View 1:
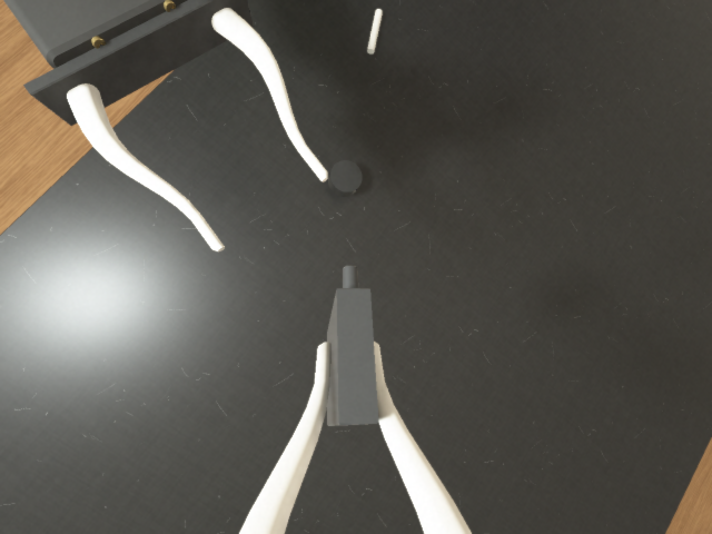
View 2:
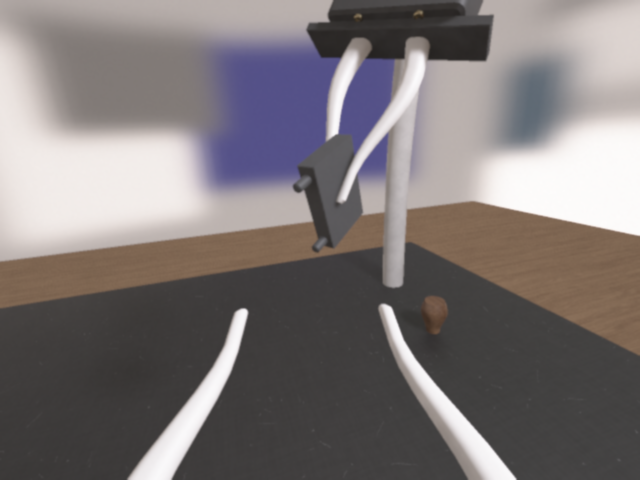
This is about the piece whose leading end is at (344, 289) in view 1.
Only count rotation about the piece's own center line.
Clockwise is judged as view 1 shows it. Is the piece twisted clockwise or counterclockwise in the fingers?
clockwise
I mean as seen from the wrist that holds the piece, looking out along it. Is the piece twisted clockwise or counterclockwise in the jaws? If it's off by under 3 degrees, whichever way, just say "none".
clockwise
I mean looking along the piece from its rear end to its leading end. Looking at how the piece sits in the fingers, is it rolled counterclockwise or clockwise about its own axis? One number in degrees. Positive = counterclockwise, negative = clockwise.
-7
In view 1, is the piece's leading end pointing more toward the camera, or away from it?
away
